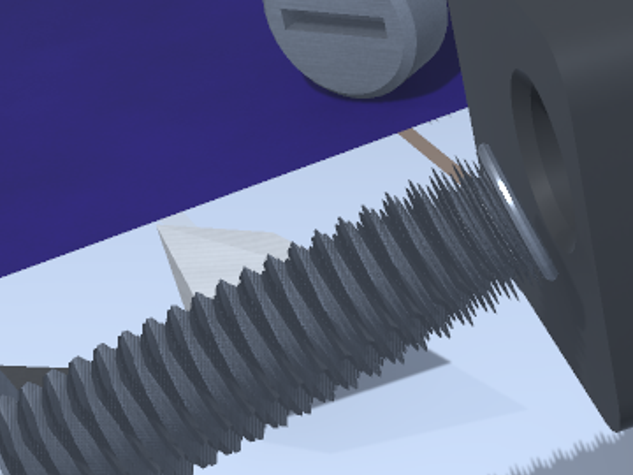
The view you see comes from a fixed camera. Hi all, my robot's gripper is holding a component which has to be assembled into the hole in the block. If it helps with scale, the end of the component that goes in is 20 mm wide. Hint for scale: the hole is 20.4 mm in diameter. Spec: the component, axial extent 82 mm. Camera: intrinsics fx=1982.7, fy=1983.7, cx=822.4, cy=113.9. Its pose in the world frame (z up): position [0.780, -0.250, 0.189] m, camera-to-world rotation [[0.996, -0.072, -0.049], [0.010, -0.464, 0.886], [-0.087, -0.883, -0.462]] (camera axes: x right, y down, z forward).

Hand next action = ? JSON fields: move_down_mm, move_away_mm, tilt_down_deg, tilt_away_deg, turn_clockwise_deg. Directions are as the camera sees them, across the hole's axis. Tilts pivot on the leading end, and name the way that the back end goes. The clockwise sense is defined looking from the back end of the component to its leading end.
{"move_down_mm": -5.1, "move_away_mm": 3.6, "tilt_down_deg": -12, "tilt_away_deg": -12, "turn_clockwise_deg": 0}
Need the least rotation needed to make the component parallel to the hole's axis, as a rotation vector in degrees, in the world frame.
[-7, 15, 4]
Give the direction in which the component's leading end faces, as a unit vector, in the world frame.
[0.90, 0.35, 0.28]
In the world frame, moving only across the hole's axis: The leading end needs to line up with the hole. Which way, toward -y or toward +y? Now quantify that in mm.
5 mm +y
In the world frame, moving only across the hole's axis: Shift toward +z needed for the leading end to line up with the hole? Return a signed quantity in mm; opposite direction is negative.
+3
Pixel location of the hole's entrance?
[542, 161]
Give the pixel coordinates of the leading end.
[523, 209]
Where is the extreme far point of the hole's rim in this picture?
[527, 166]
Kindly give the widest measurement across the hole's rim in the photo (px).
160
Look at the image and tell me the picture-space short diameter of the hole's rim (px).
32
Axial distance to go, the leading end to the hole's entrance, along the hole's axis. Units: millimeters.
5 mm
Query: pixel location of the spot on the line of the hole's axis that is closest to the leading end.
[507, 171]
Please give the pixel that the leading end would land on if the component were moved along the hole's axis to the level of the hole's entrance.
[559, 198]
